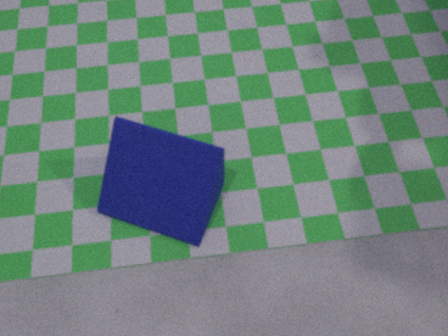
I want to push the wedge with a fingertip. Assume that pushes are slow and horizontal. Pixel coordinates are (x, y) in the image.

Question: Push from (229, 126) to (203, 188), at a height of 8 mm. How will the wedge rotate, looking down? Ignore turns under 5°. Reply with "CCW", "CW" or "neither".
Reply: CW
